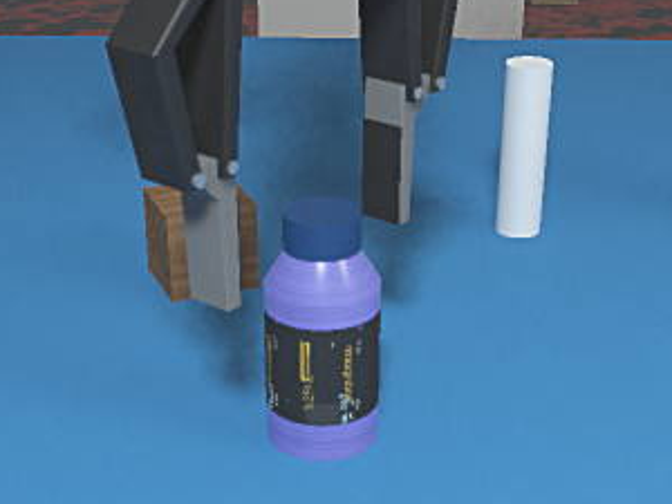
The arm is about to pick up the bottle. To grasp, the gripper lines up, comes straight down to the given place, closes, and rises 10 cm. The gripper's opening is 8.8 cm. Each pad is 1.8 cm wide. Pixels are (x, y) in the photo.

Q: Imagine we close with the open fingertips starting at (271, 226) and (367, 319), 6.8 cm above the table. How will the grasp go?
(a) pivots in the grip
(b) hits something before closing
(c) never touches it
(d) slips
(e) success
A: e
